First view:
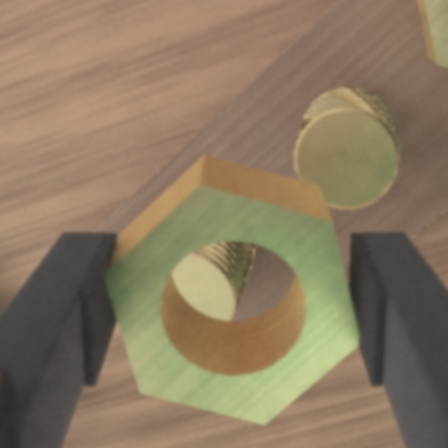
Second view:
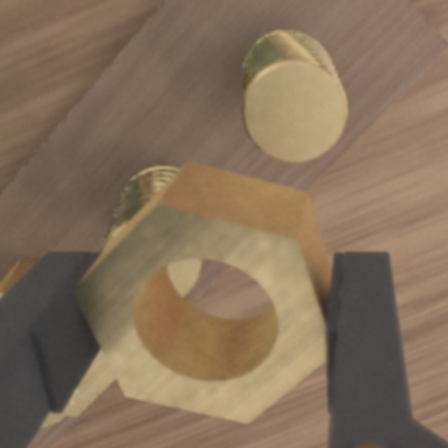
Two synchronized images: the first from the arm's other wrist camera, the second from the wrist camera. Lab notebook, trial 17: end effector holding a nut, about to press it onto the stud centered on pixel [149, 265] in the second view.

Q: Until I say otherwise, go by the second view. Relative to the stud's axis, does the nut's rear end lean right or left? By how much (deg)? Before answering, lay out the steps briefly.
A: Leading end at (229, 265)
20 mm back along its center line: (206, 321)
If it were straight, that would be at (224, 323)
The difference has a component of 18.1 px left
At about 6.05 px/mm, that's 18.1 / 6.05 = 3.0 mm
Its rear end leans asin(3.0 / 20) = 9° that way, so its leading end points right
Final answer: left, 9 deg
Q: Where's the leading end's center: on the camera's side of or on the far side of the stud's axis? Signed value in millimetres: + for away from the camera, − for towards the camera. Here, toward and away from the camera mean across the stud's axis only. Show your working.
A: The second view: leading end at (229, 265), stud at (149, 265)
The first view: leading end at (233, 262), stud at (346, 159)
Let g be the gap along the axis, d the offset away from the second view's camera, and s the offset to the right in the second view
s ≈ 16.1 mm
In the second view it looks -3.6 mm out along the axis: 0.5 g + 0.86 d - 0.08 s = -3.6
In the first view it looks 20.3 mm out along the axis: 0.22 g - 0.94 d - 0.28 s = 20.3
Solving: g = 29.1 mm, d = -19.6 mm
Final answer: -19.6
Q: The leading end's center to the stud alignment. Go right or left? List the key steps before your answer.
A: Leading end at (229, 265), stud at (149, 265)
Gap along the axis ≈ 29.0 mm
Pushed straight on, it lands at (233, 204)
Its miss has a component of 71.2 px right
Scale that way ≈ 4.42 px/mm
Offset = 71.2 / 4.42 = 16.1 mm
Final answer: left
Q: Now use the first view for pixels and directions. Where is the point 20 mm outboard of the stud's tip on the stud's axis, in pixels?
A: (345, 182)
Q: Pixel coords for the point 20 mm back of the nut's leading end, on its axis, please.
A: (233, 308)
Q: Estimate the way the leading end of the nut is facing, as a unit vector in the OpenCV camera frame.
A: [0.00, -0.23, 0.97]
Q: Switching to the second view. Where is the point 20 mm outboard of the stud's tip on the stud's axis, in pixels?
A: (137, 312)
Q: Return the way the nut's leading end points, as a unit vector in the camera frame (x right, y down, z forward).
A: [0.00, -0.44, 0.90]
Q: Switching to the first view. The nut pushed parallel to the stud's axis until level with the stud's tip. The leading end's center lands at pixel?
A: (252, 218)
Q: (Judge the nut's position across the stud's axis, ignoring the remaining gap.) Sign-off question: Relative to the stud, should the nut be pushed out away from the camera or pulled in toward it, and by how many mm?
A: In toward the camera, 18.7 mm
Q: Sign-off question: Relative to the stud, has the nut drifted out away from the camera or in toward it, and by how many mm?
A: Out away from the camera, 18.7 mm
